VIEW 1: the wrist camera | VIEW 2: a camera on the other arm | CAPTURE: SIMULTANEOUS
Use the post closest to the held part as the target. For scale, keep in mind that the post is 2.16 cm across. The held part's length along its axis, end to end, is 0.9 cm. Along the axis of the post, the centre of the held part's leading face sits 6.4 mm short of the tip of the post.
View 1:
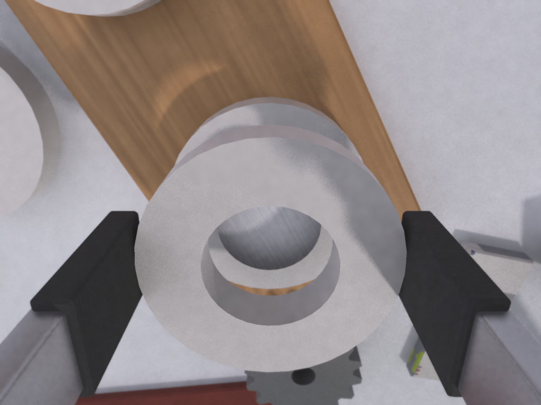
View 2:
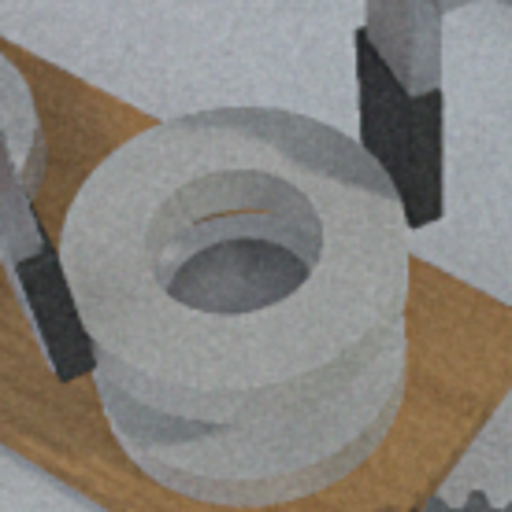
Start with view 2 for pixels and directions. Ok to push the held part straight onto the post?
Yes. It's lined up and straight, so slide it straight on.
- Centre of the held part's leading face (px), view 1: (270, 244)
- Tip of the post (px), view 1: (269, 225)
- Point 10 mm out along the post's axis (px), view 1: (268, 249)
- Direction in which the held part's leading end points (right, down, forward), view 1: [0.00, -0.39, 0.92]
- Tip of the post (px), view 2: (241, 299)
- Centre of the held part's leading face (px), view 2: (240, 278)
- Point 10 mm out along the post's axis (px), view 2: (233, 259)
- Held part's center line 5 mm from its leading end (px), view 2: (236, 257)
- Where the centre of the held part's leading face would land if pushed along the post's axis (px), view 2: (245, 303)
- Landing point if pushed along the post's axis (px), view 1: (270, 229)
